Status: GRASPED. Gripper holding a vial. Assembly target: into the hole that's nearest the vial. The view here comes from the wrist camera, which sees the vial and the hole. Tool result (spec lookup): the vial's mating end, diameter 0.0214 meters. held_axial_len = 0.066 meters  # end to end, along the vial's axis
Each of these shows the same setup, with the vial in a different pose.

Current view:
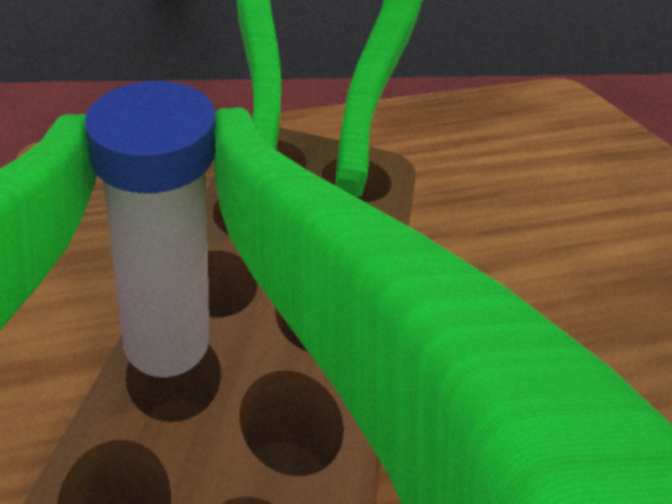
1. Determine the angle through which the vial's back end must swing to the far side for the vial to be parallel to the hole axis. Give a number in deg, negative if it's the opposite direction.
0
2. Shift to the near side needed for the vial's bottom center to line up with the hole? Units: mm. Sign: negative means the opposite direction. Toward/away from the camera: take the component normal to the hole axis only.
5.3

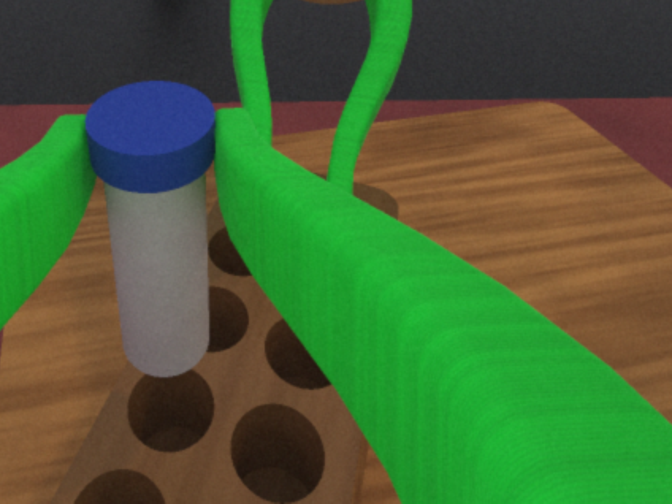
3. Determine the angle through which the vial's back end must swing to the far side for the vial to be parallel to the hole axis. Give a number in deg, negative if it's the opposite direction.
0
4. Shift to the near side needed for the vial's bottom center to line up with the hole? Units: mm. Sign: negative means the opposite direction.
0.0

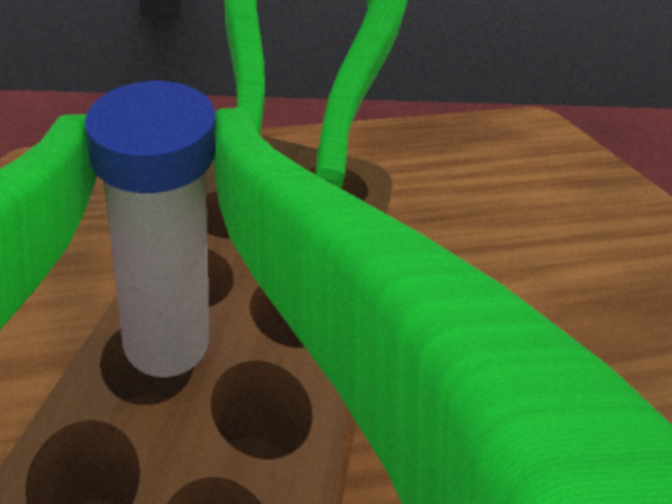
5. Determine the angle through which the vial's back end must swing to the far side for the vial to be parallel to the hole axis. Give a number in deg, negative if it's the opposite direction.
3
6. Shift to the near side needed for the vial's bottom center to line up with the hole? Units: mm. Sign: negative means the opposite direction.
2.0

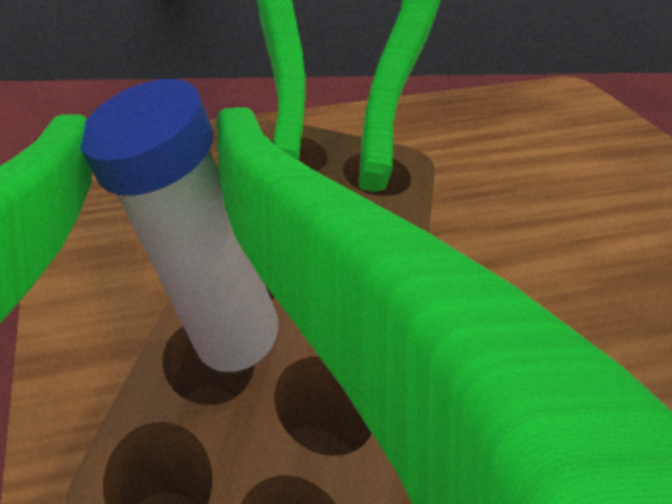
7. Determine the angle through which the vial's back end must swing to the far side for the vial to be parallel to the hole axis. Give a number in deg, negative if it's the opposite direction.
0
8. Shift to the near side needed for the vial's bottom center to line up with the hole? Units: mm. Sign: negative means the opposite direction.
0.0

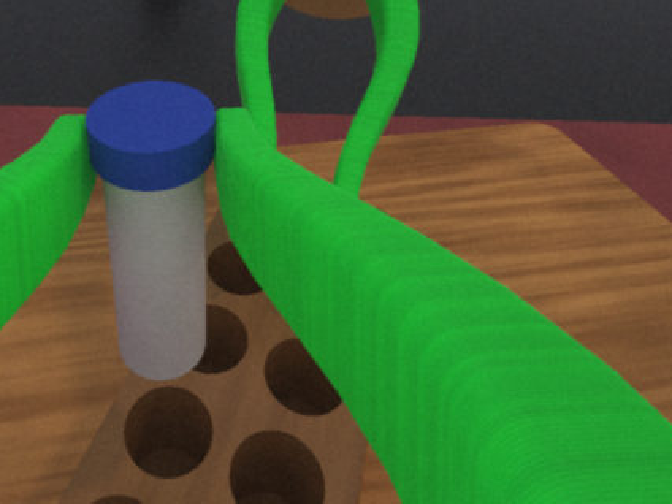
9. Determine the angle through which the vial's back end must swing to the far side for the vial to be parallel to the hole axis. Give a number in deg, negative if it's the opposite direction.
-1
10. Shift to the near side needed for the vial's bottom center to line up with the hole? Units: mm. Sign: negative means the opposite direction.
3.8

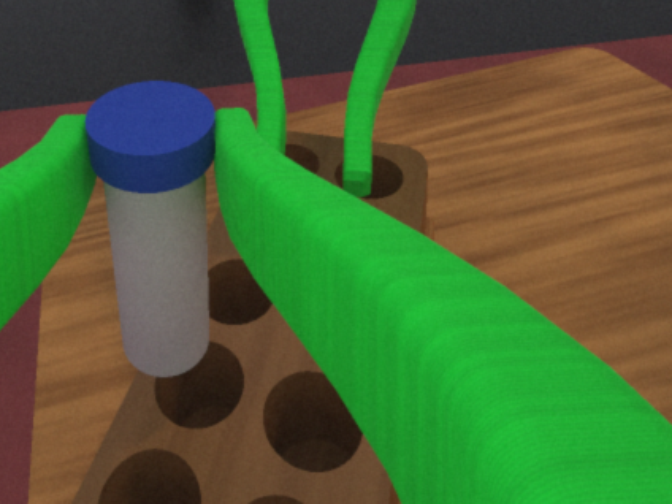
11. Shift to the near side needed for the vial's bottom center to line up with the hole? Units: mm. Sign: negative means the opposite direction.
2.4

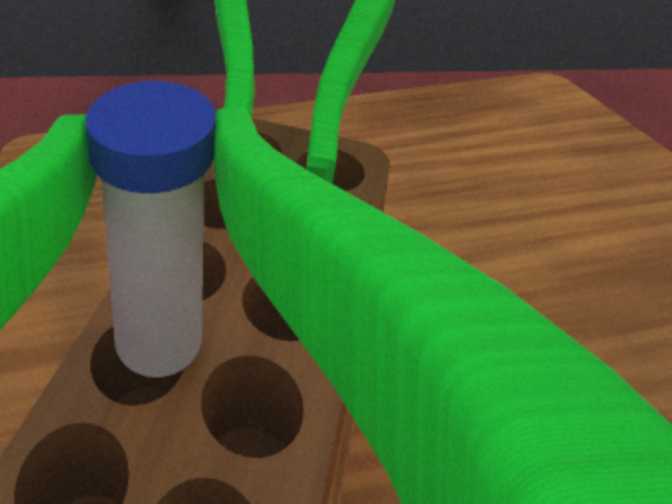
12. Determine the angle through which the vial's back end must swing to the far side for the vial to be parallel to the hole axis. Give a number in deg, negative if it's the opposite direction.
0
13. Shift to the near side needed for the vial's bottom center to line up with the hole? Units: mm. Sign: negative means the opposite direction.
2.2

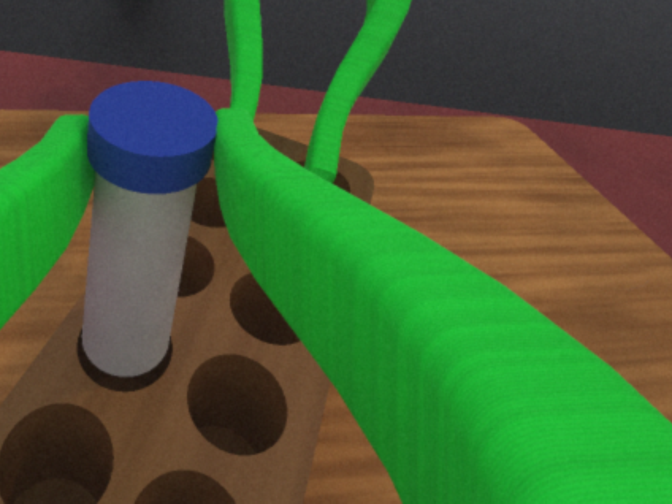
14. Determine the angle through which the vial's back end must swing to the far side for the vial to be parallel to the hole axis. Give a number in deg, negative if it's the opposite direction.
0
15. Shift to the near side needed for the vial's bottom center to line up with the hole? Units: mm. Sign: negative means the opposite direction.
1.9
